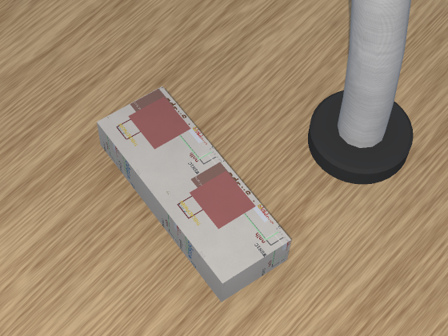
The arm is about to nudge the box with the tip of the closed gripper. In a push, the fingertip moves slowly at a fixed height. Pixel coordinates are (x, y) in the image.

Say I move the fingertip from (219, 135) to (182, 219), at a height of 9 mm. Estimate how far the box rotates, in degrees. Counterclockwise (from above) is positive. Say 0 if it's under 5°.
0

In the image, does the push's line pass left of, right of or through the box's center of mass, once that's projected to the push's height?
Through it

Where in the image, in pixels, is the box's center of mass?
(190, 189)

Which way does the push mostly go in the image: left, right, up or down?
down
